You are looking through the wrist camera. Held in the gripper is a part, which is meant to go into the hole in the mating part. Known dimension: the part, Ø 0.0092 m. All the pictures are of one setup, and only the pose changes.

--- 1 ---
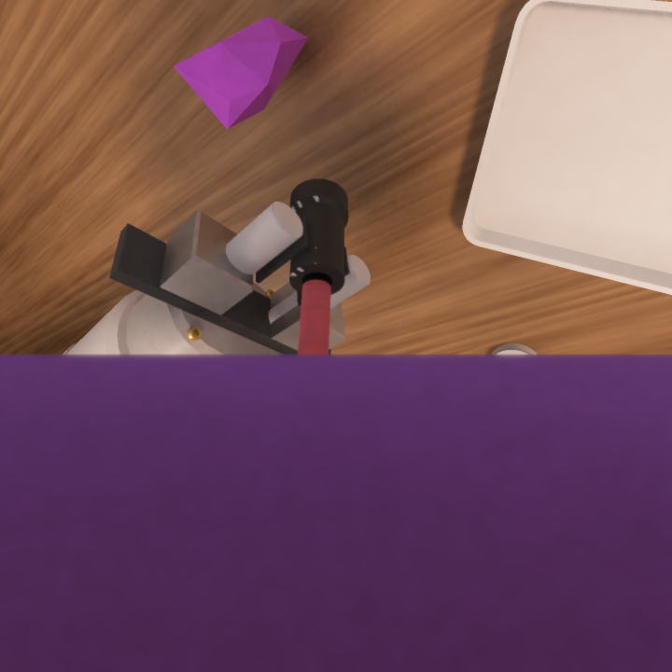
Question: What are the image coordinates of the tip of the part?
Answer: [316, 288]
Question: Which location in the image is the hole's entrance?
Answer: [317, 281]

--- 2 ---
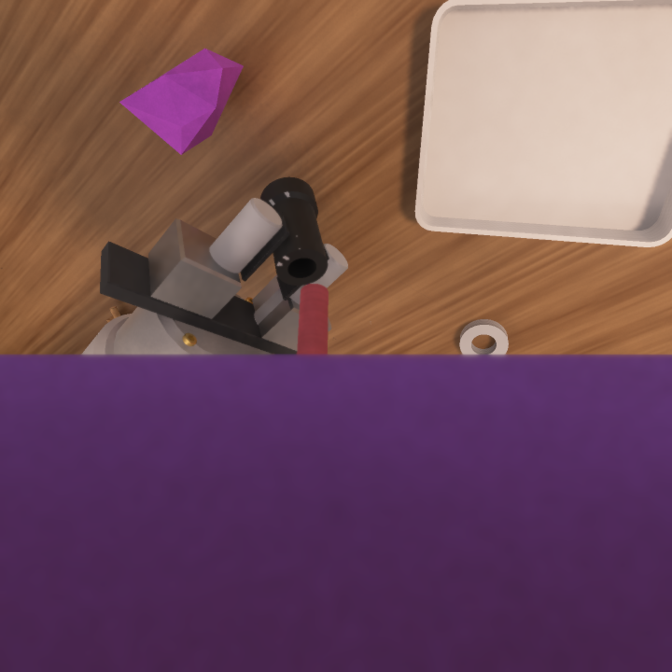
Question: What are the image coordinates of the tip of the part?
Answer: [314, 292]
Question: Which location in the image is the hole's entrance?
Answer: [302, 268]

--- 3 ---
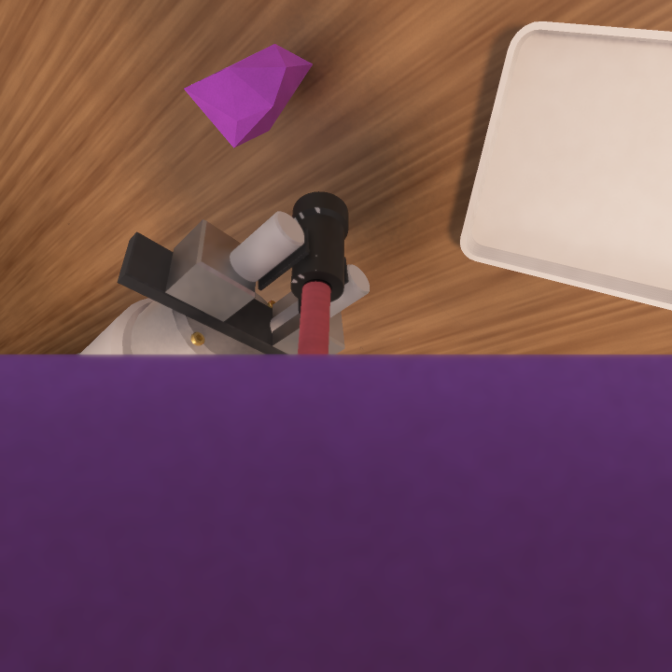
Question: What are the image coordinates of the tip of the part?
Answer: [316, 290]
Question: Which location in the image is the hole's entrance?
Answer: [317, 288]

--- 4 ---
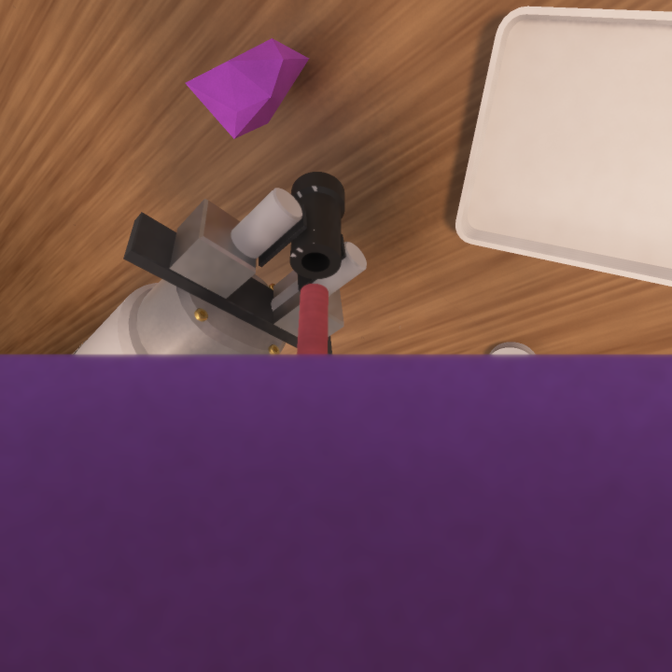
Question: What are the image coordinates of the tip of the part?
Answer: [314, 292]
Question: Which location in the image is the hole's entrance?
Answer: [315, 262]

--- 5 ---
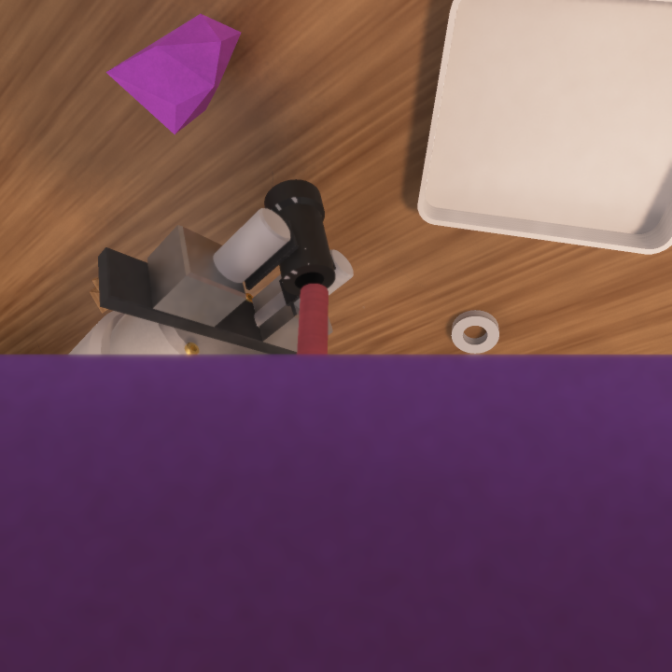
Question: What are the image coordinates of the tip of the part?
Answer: [314, 292]
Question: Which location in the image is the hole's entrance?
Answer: [309, 280]

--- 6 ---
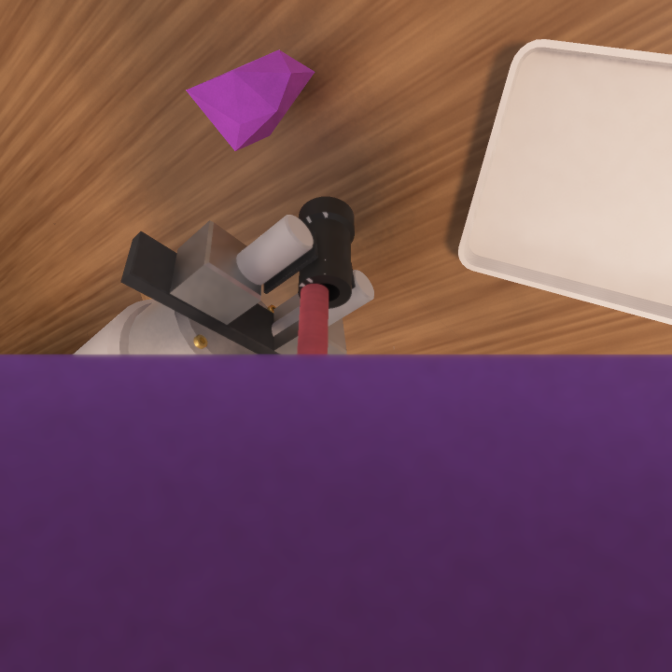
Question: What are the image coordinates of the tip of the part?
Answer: [314, 292]
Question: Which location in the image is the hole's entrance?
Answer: [324, 292]

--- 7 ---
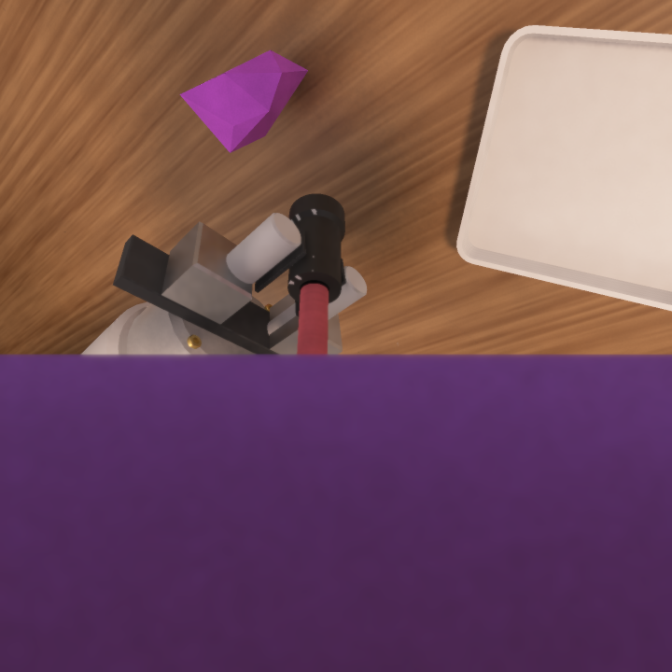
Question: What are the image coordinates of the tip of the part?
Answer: [314, 292]
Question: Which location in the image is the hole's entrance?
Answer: [314, 289]

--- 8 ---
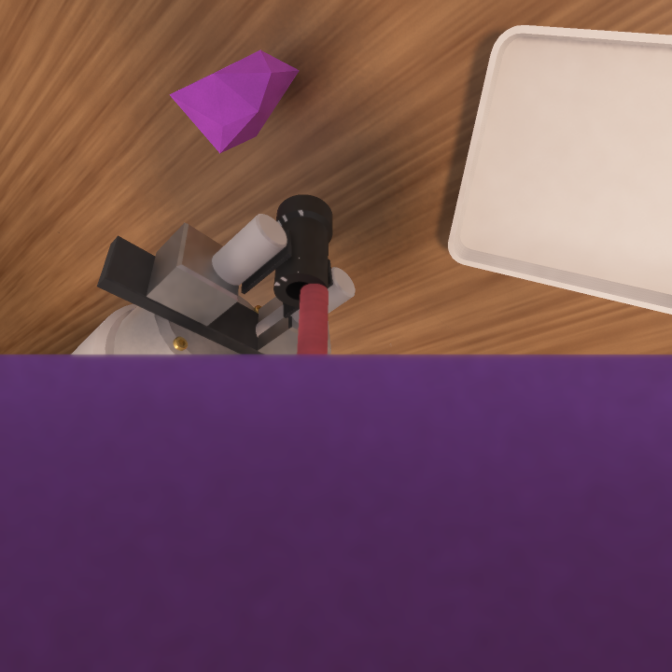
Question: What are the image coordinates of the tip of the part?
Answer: [314, 292]
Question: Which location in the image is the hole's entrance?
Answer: [300, 291]
